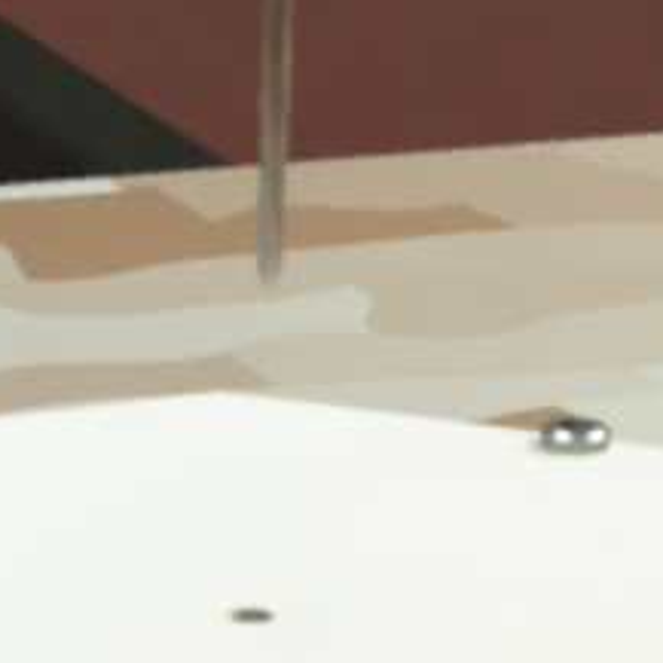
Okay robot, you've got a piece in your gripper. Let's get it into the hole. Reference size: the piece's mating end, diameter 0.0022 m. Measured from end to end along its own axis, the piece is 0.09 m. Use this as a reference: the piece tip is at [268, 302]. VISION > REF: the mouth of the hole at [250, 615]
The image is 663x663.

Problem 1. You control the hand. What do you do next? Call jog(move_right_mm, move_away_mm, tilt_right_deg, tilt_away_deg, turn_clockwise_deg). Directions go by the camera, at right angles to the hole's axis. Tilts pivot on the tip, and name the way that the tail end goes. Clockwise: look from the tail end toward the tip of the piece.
jog(-0.7, 0.2, 0, 0, 0)
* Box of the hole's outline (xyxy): [226, 607, 275, 623]
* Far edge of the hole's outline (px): [251, 607]
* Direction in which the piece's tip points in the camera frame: [-0.05, 0.97, 0.23]
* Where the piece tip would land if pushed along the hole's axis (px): [258, 616]
